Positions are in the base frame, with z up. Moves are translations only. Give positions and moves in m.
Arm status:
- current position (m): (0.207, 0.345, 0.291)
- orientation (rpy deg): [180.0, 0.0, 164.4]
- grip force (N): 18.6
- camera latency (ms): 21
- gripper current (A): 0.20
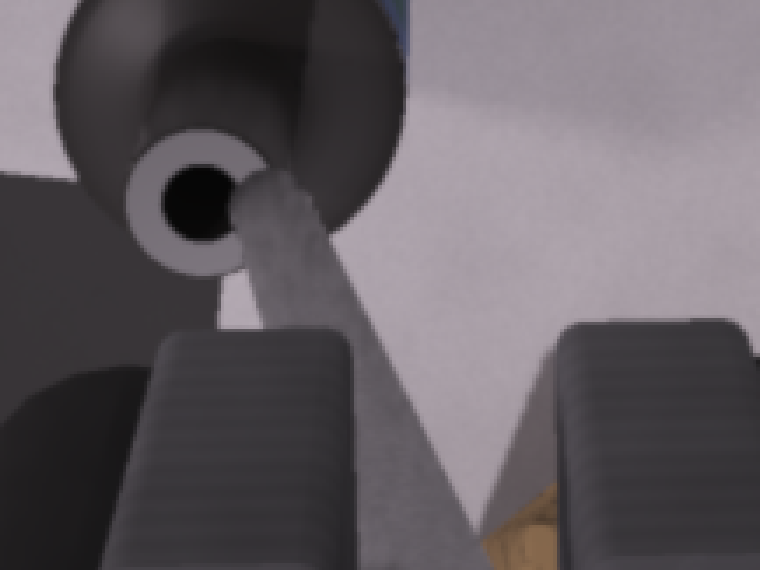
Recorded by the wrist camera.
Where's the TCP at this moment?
(0.207, 0.345, 0.291)

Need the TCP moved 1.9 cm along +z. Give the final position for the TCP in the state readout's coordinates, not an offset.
(0.207, 0.345, 0.310)
